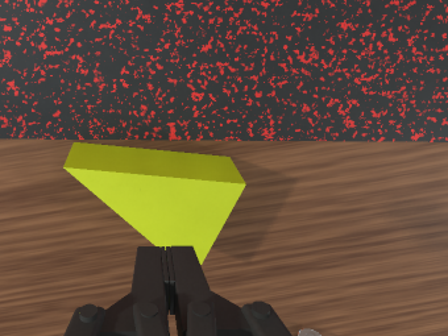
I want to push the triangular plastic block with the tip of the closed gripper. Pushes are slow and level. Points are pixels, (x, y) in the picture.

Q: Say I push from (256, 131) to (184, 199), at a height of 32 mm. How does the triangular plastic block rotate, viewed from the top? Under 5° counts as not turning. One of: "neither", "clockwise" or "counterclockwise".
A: clockwise
